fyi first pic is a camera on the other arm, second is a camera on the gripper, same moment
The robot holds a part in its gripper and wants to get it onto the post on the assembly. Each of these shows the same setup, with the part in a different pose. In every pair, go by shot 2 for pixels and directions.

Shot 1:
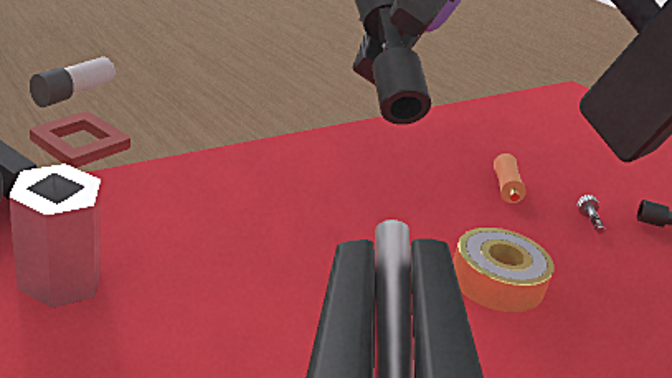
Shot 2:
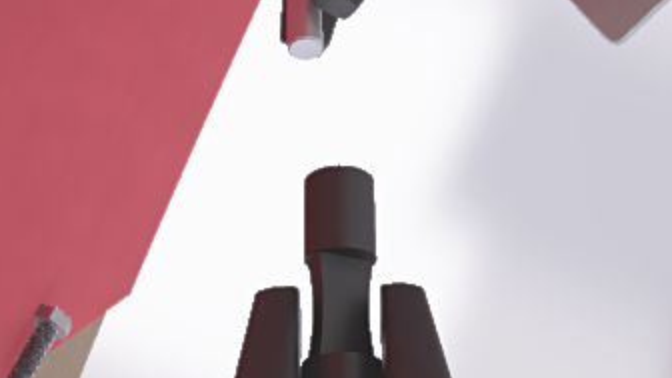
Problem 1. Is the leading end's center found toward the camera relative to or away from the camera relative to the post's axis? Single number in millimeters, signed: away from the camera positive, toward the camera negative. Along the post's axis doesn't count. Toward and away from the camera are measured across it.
-1

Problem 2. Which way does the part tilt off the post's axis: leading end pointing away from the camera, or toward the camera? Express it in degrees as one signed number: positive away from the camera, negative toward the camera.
-8.1
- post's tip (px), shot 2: [305, 50]

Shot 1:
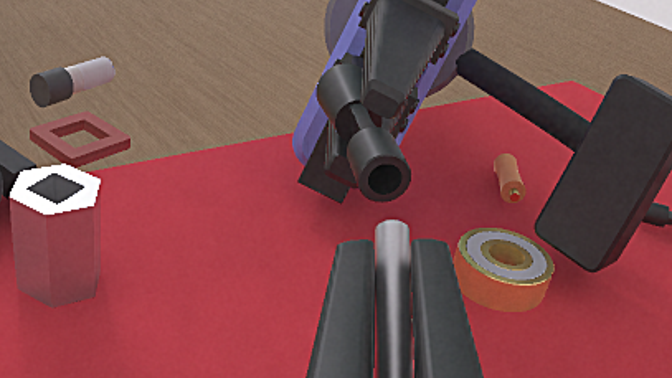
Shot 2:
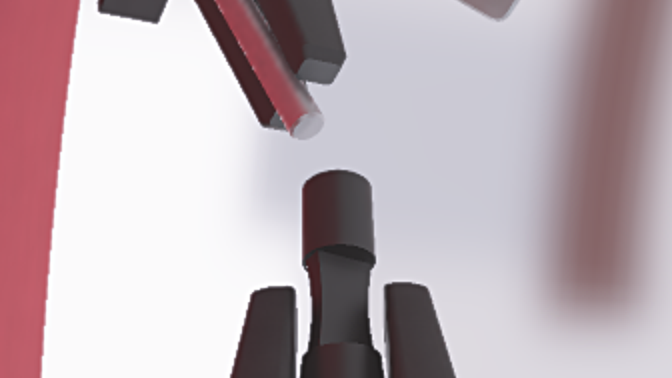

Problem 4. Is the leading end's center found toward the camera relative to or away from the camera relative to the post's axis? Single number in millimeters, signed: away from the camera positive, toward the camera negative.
1
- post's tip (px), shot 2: [308, 128]
